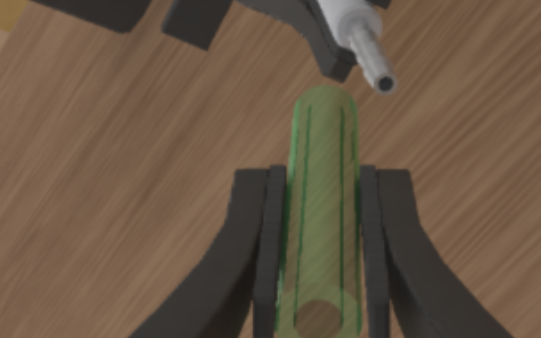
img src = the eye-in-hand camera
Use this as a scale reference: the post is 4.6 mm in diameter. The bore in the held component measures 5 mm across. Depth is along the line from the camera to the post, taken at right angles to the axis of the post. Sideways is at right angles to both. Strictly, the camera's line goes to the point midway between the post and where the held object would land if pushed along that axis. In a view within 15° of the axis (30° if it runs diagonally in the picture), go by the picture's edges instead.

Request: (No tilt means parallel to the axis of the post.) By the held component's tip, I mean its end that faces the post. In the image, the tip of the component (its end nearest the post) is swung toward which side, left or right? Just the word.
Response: right
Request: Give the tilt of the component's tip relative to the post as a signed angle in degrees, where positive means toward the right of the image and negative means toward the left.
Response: +9°
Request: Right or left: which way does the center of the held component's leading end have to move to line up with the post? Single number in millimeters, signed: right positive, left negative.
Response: 9
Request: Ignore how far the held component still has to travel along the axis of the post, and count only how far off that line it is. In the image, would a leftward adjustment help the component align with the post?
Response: No
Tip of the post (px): (385, 84)
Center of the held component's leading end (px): (325, 113)
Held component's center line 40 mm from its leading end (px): (320, 272)
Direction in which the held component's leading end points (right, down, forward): [0.00, -0.27, 0.96]
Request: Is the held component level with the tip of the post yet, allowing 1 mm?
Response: No
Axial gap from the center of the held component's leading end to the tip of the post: 8 mm
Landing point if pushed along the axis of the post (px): (317, 90)
